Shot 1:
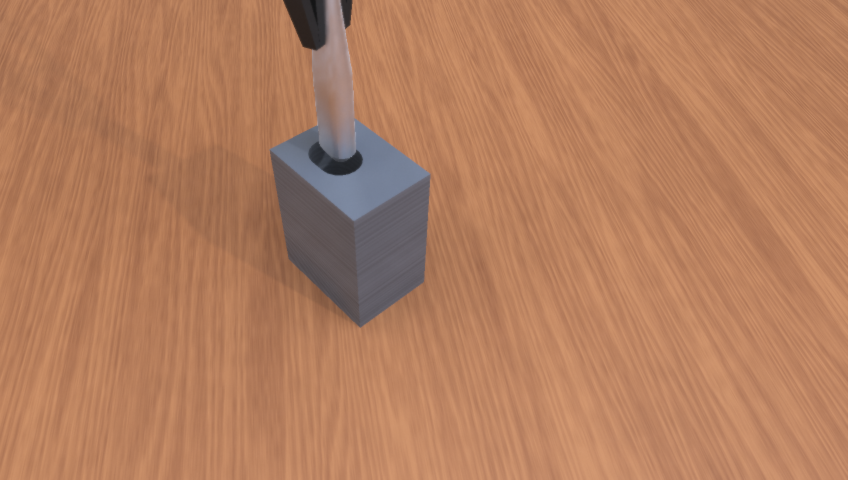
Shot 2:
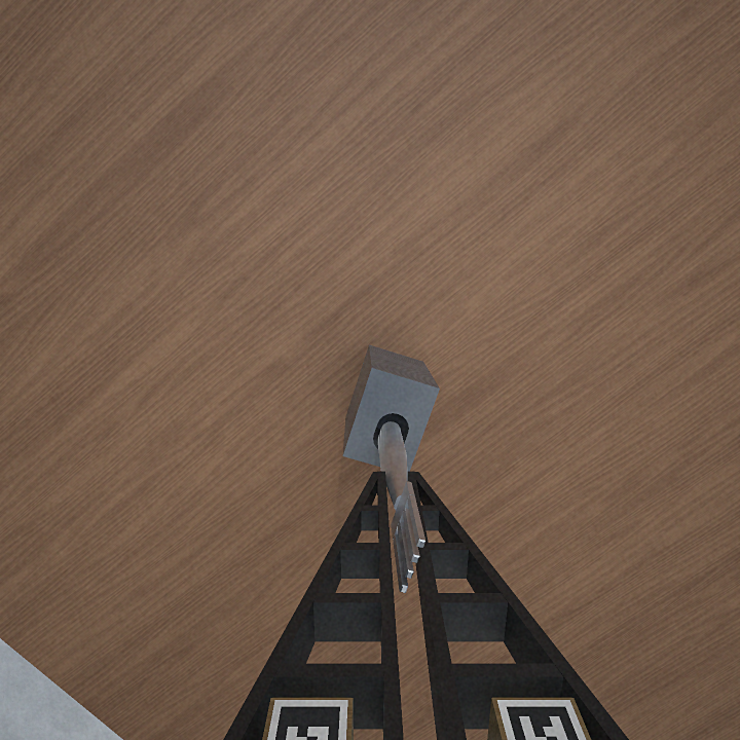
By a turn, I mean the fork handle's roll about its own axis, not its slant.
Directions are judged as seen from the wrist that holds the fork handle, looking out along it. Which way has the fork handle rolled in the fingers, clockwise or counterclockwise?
clockwise
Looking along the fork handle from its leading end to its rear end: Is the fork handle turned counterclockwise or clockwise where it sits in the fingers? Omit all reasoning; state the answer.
counterclockwise
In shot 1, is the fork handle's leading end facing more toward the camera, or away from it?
away
